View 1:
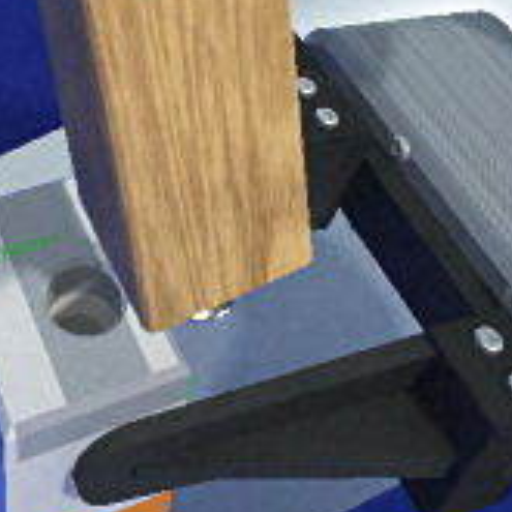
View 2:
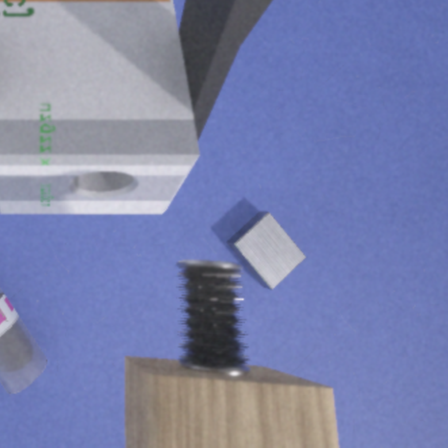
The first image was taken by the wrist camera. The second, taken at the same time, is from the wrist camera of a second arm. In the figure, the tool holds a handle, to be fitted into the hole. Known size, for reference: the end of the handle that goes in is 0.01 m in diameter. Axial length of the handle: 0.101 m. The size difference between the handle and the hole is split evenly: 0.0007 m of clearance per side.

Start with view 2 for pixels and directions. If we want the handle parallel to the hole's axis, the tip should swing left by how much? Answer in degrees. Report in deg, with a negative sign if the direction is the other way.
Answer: 6
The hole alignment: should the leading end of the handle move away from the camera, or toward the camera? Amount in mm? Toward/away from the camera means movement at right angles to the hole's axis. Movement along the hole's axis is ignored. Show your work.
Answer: View 2: tip at (208, 263), hole at (103, 185)
View 1: tip at (200, 289), hole at (84, 296)
Let g be the gap along the axis, d the offset away from view 2's camera, and s the offset to the right in view 2
s ≈ 15.8 mm
In view 2 it looks 12.3 mm out along the axis: 0.93 g + 0.37 d - 0.03 s = 12.3
In view 1 it looks 15.4 mm across the axis (right is positive): -0.79 d + 0.61 s = 15.4
Solving: g = 16.6 mm, d = -7.3 mm
=> Away, 7.3 mm
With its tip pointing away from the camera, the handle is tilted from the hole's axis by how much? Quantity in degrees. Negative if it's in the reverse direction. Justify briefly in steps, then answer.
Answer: If it were straight, the handle would be seen about 77° from end-on
It's seen about 85° from end-on
Its rear end leans 85 - 77 = 8° away from the camera, so its tip points toward the camera
=> -8
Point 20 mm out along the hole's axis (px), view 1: (88, 213)
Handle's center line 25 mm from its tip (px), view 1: (182, 171)
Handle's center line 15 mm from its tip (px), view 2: (214, 375)
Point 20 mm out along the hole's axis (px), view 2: (110, 298)
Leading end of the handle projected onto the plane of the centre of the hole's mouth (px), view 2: (191, 161)
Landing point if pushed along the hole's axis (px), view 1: (189, 357)
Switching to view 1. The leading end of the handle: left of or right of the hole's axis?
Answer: Right
